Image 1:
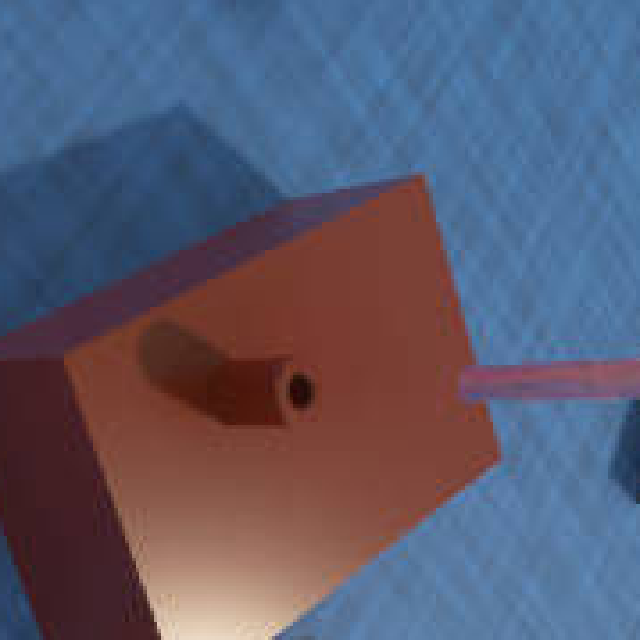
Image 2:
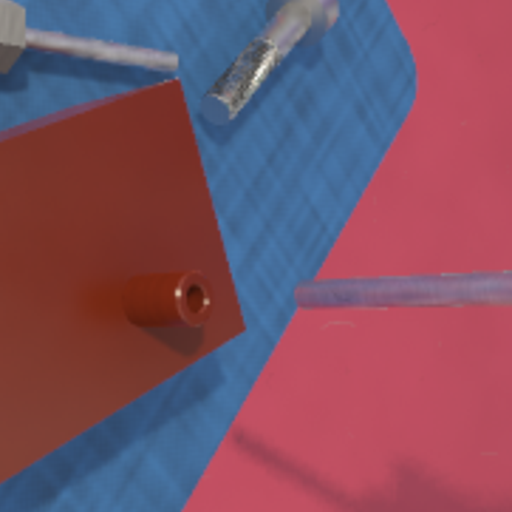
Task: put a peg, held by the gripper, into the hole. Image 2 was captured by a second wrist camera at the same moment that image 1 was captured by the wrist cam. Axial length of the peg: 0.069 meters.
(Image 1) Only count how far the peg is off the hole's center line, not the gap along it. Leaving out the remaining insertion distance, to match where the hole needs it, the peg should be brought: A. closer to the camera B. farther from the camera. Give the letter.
A

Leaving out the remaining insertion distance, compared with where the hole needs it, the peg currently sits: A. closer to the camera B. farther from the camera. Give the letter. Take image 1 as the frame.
B

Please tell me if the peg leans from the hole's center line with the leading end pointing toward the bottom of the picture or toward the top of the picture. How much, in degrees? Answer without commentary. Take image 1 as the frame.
0 degrees
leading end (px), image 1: (464, 384)
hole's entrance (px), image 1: (302, 391)
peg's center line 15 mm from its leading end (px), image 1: (588, 380)
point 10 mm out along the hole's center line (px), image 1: (365, 389)
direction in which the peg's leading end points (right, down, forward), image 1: [-0.63, 0.03, 0.78]
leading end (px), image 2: (299, 294)
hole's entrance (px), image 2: (197, 298)
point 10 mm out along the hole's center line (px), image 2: (247, 296)
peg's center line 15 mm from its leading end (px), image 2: (397, 291)
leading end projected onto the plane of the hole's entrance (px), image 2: (184, 299)
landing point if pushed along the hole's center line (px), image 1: (318, 389)
